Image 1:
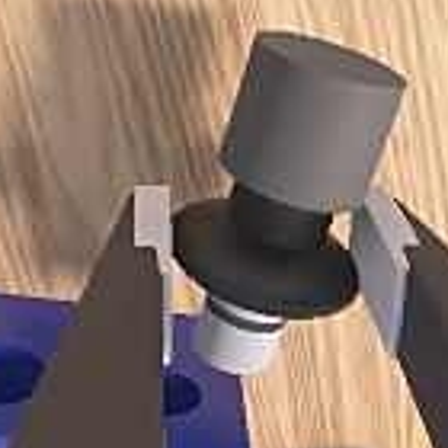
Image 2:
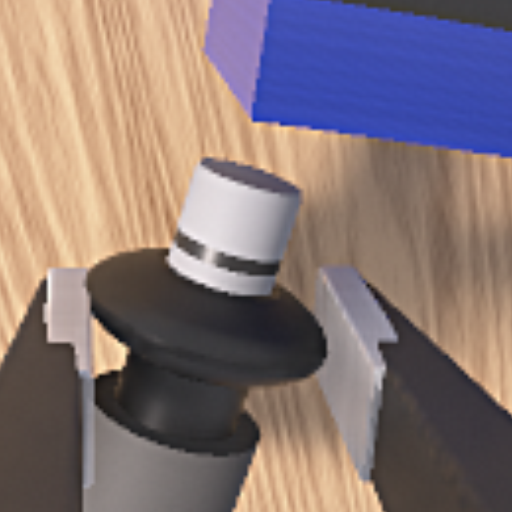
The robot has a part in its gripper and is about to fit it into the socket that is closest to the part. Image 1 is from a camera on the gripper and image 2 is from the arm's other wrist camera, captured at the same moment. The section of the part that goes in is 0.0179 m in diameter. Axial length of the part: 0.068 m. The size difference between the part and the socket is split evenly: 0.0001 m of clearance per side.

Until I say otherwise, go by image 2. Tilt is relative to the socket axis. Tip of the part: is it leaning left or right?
Right.
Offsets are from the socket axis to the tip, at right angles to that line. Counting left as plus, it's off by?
12.8 mm
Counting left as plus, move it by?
-12.8 mm
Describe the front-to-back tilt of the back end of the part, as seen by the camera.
Leaning toward the camera
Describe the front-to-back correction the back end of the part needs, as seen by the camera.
Leaning away from the camera
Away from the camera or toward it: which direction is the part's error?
Toward the camera.
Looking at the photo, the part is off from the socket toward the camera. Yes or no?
Yes
